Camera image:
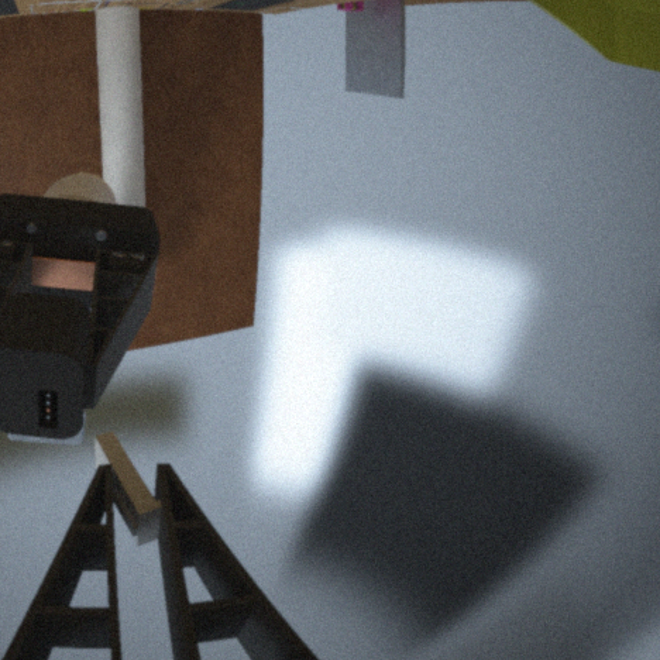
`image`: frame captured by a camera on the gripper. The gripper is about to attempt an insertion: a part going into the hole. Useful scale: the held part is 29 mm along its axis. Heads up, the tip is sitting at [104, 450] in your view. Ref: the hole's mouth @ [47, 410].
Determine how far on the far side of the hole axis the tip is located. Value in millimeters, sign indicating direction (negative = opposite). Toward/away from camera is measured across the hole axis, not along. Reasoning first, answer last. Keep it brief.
Tip at [104, 450], hole at [47, 410]
Gap along the axis ≈ 10.9 mm
Pushed straight in, it lands at [104, 424]
Its miss has a component of 8.4 px away from the camera
Scale that way ≈ 2.38 px/mm
Offset = 8.4 / 2.38 = 3.5 mm
Final answer: 3.5
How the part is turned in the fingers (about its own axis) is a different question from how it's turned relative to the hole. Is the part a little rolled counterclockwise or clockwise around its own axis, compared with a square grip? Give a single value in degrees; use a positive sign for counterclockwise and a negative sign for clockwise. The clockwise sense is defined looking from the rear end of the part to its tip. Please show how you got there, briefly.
Across its tip, its midline runs from [95, 452] to [113, 447]
Square in the fingers, that would run from [95, 452] to [113, 447]
So it's rolled about 0°
Final answer: 0
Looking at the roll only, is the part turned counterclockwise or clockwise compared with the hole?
Counterclockwise
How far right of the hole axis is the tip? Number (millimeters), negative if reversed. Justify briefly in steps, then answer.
Tip at [104, 450], hole at [47, 410]
Gap along the axis ≈ 10.9 mm
Pushed straight in, it lands at [104, 424]
Its miss has a component of 57.6 px right
Scale that way ≈ 3.36 px/mm
Offset = 57.6 / 3.36 = 17.1 mm
Final answer: 17.1
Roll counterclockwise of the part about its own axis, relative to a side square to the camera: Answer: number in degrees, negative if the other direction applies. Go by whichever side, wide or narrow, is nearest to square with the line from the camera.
-17
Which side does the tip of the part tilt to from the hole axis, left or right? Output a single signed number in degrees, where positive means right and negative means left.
-22
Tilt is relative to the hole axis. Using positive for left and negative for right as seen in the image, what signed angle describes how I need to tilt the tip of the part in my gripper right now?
-22°
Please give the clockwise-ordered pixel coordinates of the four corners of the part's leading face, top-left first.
[94, 435], [113, 430], [113, 463], [95, 468]
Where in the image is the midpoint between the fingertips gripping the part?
[133, 485]
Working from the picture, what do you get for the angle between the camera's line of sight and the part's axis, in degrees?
52 degrees
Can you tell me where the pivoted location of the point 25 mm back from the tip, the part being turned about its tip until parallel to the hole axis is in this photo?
[105, 521]
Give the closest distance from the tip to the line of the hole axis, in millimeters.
17.5 mm
